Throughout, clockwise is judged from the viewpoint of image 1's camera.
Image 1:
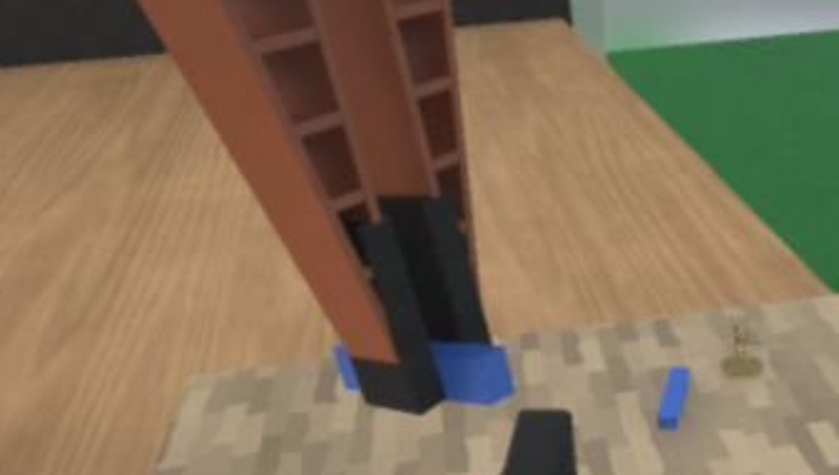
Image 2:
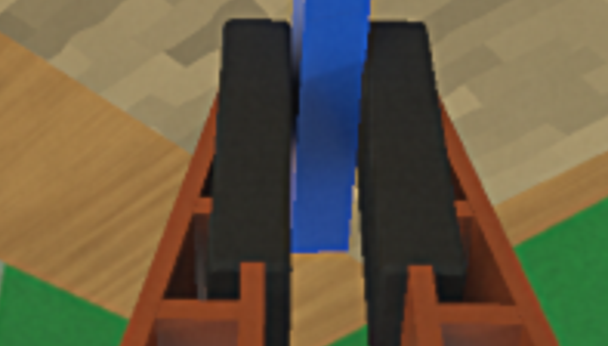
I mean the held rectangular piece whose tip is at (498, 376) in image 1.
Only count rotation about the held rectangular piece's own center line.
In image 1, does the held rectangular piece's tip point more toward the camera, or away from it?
Toward
